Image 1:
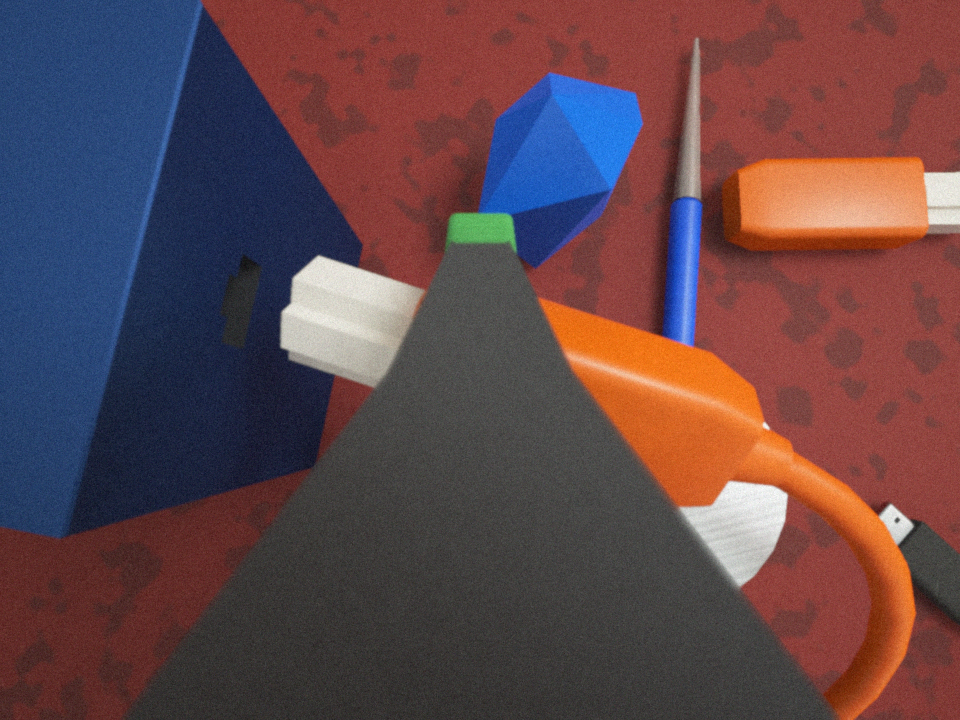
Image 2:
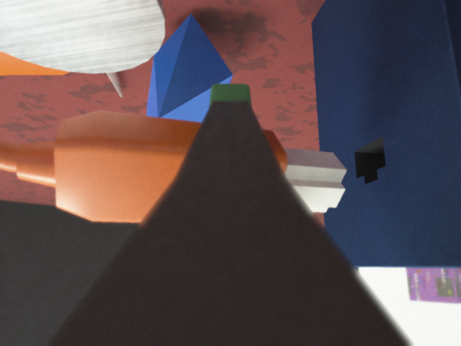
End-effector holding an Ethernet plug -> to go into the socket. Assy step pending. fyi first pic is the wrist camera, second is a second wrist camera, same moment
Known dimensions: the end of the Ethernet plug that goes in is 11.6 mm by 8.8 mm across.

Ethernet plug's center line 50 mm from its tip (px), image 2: (88, 166)
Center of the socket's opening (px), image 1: (242, 302)
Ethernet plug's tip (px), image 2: (330, 182)
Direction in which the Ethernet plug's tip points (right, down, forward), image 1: [-0.95, -0.31, 0.04]
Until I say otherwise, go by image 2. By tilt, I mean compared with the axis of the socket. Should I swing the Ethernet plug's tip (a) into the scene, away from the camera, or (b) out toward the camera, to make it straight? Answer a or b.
b
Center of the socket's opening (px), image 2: (368, 158)
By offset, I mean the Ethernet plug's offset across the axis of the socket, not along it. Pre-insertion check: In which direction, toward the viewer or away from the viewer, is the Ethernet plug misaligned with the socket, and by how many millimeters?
Toward the viewer, 1.7 mm
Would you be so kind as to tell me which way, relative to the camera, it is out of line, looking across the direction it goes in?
Toward the camera
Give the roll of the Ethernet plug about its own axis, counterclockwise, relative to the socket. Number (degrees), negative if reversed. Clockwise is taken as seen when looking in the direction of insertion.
+41
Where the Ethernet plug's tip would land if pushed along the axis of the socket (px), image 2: (371, 184)
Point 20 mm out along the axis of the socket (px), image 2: (286, 153)
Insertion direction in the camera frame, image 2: [0.98, 0.05, 0.18]
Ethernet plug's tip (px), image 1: (301, 307)
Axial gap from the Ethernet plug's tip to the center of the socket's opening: 10.0 mm
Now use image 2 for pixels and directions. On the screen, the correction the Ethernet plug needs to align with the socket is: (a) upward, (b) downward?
(a) upward
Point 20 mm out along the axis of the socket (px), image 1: (388, 330)
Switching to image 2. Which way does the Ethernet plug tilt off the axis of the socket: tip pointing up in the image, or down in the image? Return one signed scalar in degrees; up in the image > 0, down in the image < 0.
-1
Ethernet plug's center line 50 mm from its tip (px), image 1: (691, 434)
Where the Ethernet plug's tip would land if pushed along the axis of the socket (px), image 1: (222, 292)
